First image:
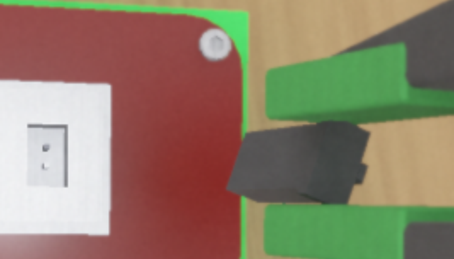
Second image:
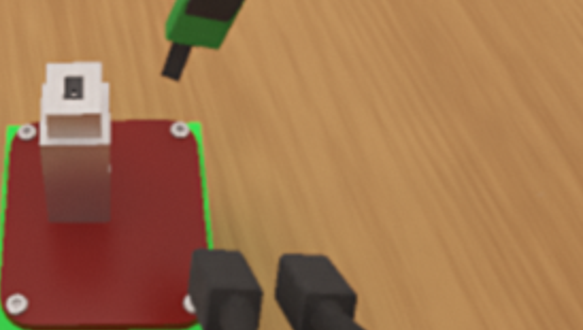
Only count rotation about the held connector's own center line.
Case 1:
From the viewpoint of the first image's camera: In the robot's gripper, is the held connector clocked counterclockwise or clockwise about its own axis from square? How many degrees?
clockwise, 20 degrees
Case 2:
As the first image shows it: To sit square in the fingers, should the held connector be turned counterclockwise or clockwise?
counterclockwise
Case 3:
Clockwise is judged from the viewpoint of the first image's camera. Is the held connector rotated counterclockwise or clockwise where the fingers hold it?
clockwise
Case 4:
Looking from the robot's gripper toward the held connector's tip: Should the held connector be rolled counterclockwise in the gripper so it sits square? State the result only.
yes
